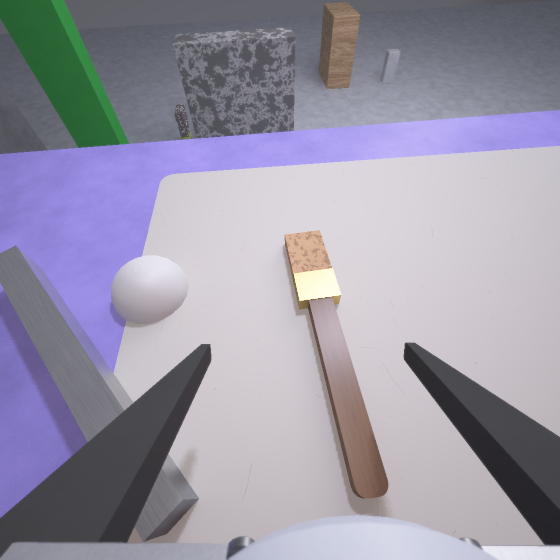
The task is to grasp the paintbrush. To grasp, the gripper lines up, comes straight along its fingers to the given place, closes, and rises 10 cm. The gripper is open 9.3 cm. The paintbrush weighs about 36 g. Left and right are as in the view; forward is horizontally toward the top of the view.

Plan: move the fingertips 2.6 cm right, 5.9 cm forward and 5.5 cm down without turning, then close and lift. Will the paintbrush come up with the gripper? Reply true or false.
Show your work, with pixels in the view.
Open fingertips: (271, 305) and (396, 304)
Their height above the table: 1.0 cm
Way in: clear.
The fingers overlap it by 0.9 cm from their tips.
Width at the pads: 1.9 cm
Once gripped, the pads press on it about 5° from head-on.
Weight: about 36 g
Center of mass: (323, 316)
The pads can hold that.
Answer: true

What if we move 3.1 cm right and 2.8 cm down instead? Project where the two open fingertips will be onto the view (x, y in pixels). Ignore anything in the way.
(277, 370) and (444, 369)

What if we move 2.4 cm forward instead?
(217, 308) and (392, 306)

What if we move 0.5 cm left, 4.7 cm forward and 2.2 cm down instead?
(220, 294) and (366, 293)
